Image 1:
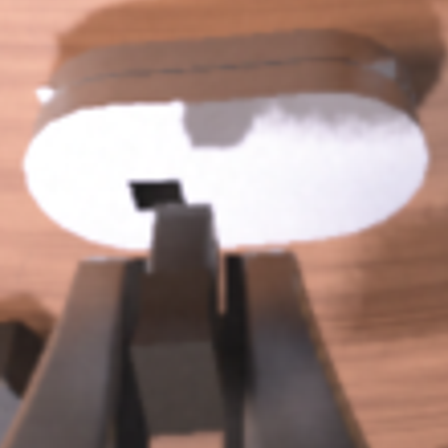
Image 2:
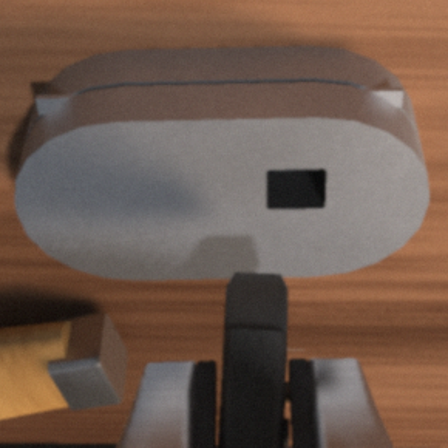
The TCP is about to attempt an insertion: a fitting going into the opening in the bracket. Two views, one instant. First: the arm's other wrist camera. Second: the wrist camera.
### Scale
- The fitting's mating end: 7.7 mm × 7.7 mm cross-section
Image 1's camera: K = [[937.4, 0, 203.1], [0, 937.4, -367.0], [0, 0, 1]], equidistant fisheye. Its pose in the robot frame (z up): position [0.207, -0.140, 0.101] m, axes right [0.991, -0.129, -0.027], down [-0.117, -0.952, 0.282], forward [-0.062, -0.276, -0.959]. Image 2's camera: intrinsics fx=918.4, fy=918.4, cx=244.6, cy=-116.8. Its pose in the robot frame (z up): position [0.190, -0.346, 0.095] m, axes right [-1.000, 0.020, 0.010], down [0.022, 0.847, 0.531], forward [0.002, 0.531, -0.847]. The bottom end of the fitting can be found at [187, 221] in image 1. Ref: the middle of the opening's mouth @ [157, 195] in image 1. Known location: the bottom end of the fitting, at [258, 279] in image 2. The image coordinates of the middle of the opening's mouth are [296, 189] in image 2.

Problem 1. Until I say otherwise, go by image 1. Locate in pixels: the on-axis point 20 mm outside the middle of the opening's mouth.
[147, 309]
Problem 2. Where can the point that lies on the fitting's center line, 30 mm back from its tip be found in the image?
[181, 363]
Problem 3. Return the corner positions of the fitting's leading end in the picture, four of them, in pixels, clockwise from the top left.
[161, 205], [207, 200], [212, 237], [167, 241]
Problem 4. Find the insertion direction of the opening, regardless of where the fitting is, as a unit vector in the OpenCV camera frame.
[0.03, -0.28, 0.96]
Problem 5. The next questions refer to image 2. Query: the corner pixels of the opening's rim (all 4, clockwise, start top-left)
[266, 169], [326, 168], [325, 208], [266, 209]
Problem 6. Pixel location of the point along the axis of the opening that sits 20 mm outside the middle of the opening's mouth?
[306, 331]
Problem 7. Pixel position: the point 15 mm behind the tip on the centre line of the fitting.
[253, 414]
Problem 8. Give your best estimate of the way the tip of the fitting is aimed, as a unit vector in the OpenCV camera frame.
[0.05, -0.79, 0.61]
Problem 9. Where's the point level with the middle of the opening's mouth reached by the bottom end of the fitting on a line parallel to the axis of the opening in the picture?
[256, 217]
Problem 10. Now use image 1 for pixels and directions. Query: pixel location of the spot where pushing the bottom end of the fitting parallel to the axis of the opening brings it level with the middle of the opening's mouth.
[189, 169]
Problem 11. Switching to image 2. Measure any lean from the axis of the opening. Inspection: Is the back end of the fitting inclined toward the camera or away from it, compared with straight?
The back end is inclined 20° away from the camera.
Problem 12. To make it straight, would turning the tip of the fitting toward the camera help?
No
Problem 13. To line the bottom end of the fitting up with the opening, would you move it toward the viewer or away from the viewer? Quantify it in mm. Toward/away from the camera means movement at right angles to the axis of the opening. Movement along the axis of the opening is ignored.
toward, 5.3 mm
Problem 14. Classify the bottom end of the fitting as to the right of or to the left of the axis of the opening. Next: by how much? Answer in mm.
left, 5.5 mm
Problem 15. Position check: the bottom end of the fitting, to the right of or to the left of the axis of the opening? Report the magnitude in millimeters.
left, 5.5 mm
